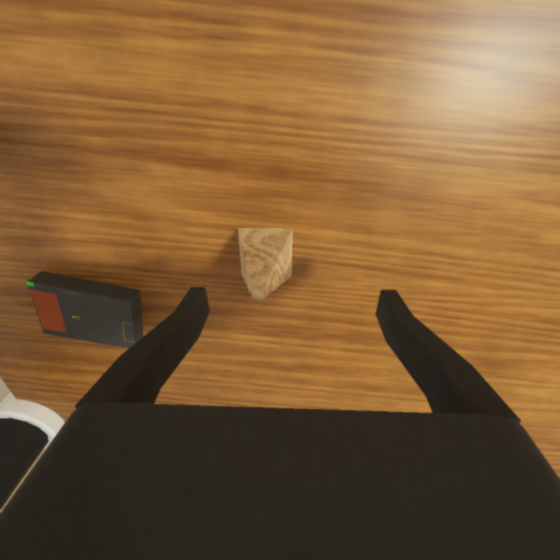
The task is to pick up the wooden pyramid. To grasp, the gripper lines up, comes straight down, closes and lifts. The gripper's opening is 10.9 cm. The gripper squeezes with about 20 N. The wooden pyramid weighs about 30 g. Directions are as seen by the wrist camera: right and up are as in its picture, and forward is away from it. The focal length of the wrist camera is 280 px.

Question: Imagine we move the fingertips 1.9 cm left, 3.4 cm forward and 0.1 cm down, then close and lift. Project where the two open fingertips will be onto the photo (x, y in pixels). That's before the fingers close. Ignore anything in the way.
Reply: (194, 297) and (337, 299)

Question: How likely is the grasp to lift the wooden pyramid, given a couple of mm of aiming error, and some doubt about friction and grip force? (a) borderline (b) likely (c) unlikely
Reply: a

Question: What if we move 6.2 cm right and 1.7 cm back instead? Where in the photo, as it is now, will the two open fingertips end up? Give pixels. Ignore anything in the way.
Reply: (305, 302) and (495, 305)

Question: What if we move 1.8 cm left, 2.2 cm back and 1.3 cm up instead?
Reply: (167, 280) and (359, 282)

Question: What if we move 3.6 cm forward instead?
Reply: (219, 296) and (361, 298)

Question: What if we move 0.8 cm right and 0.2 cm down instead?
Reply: (220, 303) and (390, 306)

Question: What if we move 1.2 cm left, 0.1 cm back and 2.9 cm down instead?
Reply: (188, 344) and (359, 348)

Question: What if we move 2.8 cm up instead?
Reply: (207, 256) and (377, 258)

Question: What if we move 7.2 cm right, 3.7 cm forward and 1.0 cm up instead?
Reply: (312, 284) and (455, 286)
